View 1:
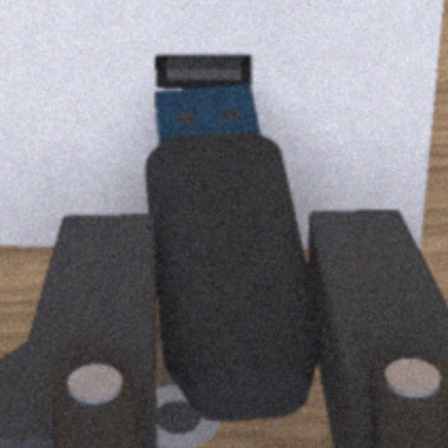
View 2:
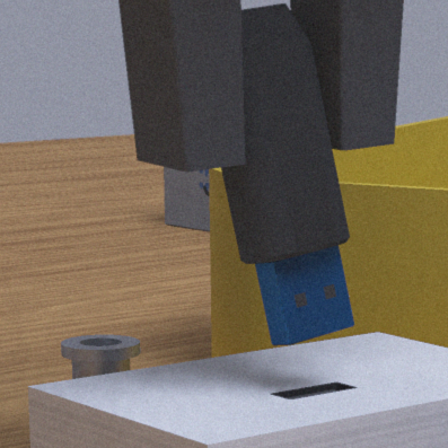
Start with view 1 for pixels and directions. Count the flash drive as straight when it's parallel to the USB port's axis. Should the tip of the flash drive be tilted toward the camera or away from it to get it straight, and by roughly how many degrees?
Away from the camera, 10.0°
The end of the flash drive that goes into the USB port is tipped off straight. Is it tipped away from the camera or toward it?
toward
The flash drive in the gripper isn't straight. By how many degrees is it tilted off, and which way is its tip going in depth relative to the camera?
10.0°, tip toward the camera
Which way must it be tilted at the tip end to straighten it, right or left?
right
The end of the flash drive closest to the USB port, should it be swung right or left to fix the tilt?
It should be swung right.
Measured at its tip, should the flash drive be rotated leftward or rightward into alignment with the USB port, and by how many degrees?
Rightward, 6.9°
